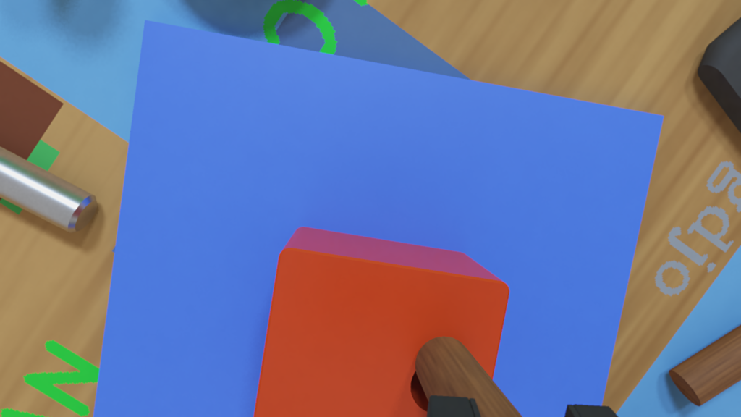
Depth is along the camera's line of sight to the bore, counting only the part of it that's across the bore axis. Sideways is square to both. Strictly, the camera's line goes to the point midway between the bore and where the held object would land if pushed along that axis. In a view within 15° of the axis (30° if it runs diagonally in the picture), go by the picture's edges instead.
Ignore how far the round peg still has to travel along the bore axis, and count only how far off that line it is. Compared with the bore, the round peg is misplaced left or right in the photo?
Right
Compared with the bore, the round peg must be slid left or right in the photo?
Left
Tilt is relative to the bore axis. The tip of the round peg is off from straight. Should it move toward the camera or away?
toward
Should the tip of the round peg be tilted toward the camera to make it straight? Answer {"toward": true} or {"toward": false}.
{"toward": true}
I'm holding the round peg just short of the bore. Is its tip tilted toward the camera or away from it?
Away from the camera.
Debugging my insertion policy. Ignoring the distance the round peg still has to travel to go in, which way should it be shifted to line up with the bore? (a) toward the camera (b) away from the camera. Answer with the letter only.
b
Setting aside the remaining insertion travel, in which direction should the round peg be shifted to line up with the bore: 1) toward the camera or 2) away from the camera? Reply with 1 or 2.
2
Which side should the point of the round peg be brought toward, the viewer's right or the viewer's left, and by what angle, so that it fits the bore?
The viewer's right, 2°
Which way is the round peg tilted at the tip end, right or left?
Left
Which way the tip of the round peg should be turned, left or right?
It should be turned to the right.
